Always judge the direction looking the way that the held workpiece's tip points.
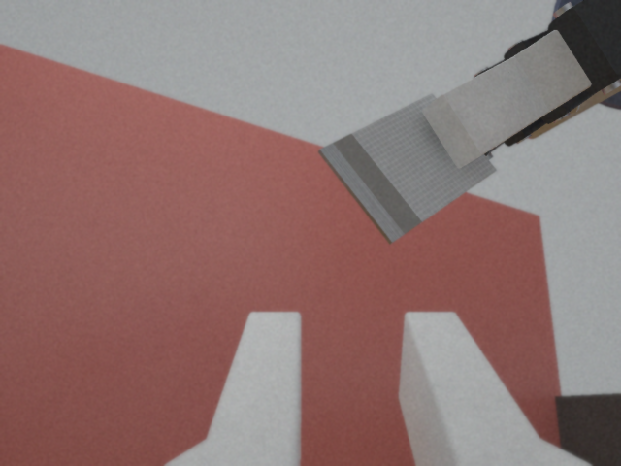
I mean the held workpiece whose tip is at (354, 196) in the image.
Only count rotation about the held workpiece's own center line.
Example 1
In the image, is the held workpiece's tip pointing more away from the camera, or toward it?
Toward
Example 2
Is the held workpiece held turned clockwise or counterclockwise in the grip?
Clockwise
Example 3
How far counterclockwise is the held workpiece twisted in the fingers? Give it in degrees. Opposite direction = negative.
-10
